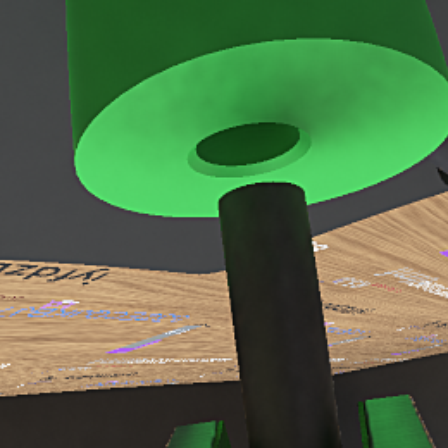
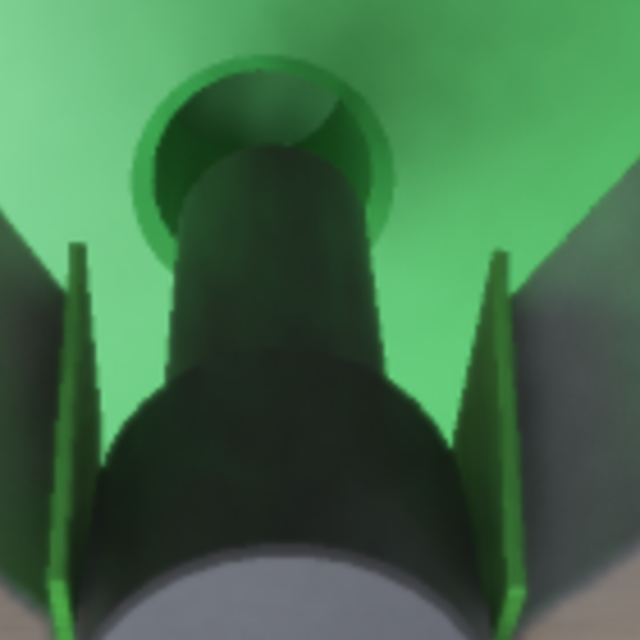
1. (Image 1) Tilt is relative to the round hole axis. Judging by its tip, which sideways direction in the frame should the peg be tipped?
Left
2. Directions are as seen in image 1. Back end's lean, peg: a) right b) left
b
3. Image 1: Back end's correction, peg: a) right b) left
a
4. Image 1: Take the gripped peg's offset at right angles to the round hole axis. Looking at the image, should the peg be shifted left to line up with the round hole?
Yes
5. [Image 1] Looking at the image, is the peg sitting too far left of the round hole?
No
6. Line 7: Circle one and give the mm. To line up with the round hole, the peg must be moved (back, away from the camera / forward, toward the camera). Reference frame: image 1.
Forward, toward the camera, 1.0 mm
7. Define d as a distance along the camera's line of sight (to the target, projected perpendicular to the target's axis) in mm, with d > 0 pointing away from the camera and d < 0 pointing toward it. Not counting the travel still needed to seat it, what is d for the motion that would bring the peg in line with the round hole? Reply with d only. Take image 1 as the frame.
-1.0
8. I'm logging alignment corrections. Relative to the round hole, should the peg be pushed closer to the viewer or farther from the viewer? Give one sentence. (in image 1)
It should be pushed closer to the viewer.
